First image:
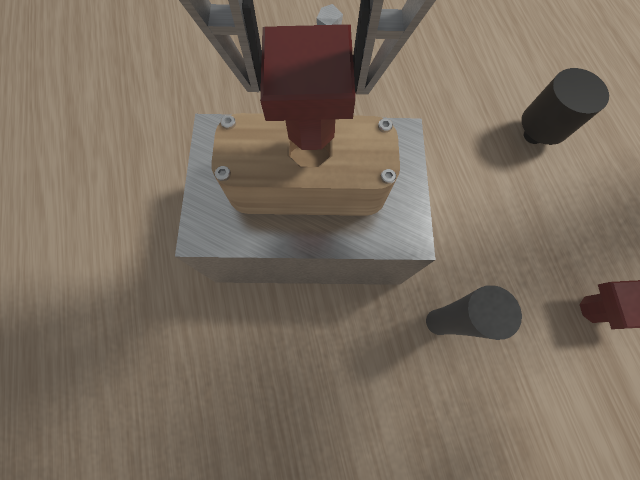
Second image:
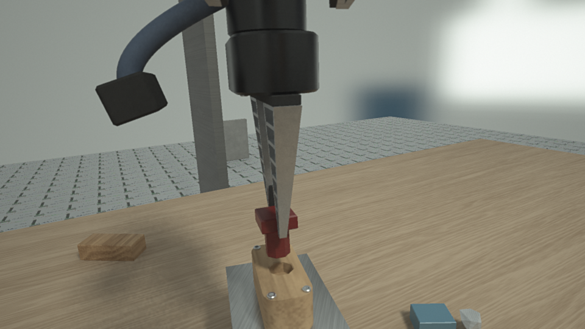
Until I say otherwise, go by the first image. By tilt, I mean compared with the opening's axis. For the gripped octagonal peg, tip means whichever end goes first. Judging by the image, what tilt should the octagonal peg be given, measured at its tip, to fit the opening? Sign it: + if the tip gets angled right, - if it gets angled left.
-2°

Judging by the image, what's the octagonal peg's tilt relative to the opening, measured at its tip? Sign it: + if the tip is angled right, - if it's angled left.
2°

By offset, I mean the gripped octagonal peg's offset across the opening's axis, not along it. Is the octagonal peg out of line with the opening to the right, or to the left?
right

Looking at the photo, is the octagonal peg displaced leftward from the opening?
No

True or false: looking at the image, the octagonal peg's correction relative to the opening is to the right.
False

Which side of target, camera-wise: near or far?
Near.

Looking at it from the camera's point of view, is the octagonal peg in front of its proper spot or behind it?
front
